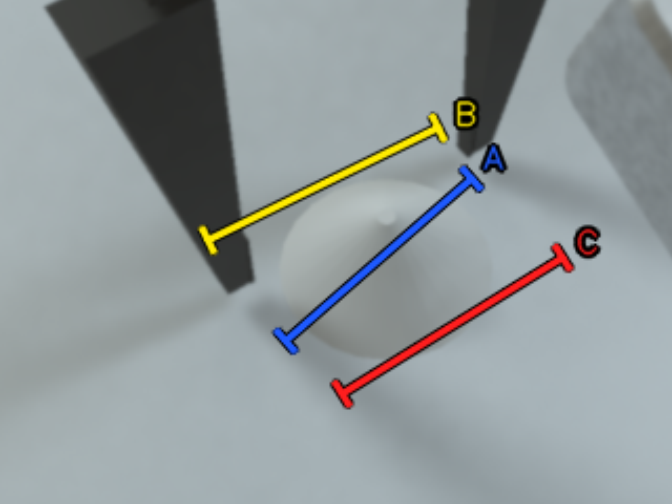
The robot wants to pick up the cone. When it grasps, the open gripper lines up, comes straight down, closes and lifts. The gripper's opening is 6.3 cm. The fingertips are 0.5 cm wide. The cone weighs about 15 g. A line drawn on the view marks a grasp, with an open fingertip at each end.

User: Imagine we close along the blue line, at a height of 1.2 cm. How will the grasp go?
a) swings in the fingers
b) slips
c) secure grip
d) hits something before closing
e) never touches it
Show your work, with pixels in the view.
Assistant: Open fingertips: [285, 341] and [471, 178]
Way in: clear.
The fingers overlap it by 1.0 cm from their tips.
They meet a corner or a slope.
That's too steep for friction to hold.
Answer: b
